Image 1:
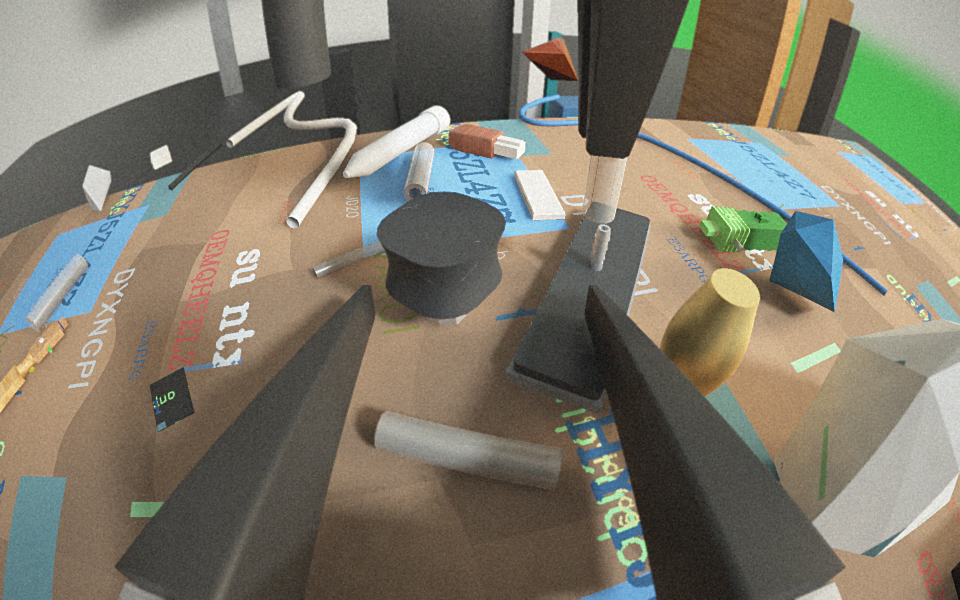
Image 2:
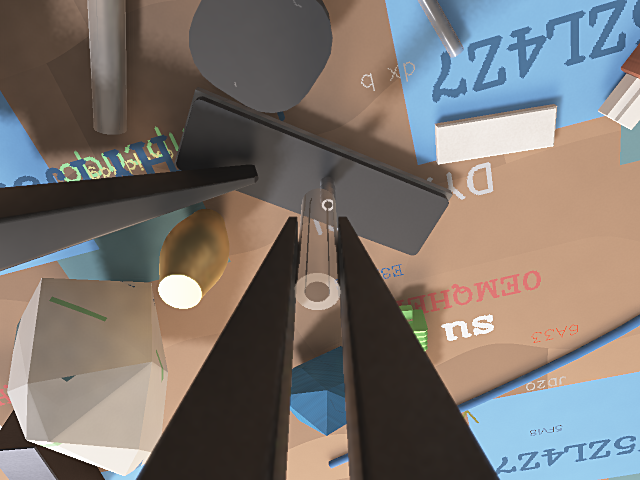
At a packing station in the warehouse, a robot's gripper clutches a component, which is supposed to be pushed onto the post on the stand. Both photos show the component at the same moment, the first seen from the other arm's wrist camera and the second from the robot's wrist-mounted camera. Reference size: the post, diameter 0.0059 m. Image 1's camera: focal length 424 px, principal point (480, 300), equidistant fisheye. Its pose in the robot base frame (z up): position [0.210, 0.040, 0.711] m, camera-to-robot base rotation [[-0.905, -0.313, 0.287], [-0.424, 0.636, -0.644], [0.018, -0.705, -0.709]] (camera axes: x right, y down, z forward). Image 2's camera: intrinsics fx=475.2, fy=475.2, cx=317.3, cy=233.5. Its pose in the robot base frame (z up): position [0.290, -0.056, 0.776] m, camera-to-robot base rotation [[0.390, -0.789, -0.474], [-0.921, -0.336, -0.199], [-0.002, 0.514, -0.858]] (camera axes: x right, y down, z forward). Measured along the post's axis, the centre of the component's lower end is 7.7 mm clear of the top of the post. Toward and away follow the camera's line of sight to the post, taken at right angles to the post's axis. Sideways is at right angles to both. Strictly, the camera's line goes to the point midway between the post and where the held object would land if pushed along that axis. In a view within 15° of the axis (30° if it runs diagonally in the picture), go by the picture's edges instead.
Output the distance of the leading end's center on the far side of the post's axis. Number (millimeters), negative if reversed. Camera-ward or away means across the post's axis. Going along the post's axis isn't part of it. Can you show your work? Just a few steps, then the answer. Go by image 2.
Image 2: leading end at (318, 203), post at (328, 205)
Image 1: leading end at (598, 214), post at (604, 228)
Let g be the gap along the axis, d the offset away from image 2's camera, and s the offset to the right in image 2
s ≈ -3.2 mm
In image 2 it looks -0.6 mm out along the axis: 0.46 g + 0.89 d + 0.02 s = -0.6
In image 1 it looks 4.0 mm out along the axis: 0.84 g + 0.19 d + 0.51 s = 4.0
Solving: g = 7.7 mm, d = -4.6 mm
Answer: -4.6
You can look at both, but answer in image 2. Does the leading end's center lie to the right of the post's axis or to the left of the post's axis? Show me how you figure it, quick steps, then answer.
Leading end at (318, 203), post at (328, 205)
Gap along the axis ≈ 7.7 mm
Pushed straight on, it lands at (318, 193)
Its miss has a component of 9.2 px left
Scale that way ≈ 2.83 px/mm
Offset = 9.2 / 2.83 = 3.3 mm
Answer: Left
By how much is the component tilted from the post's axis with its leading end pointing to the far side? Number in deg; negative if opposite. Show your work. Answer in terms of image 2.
If it were straight, the component would be seen about 27° from end-on
It's seen about 26° from end-on
Its tail end leans 27 - 26 = 1° to the near side, so its leading end points to the far side
Answer: 1
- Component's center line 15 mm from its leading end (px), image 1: (605, 176)
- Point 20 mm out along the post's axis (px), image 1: (615, 180)
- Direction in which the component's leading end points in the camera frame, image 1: [0.00, 0.70, 0.71]
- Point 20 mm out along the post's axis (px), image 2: (329, 233)
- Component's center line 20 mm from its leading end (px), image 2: (318, 232)
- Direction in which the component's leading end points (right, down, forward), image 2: [0.01, -0.50, 0.87]
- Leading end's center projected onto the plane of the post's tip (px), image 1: (593, 232)
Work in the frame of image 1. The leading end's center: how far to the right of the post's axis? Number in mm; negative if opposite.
-3.3
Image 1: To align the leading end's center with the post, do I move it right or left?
Right
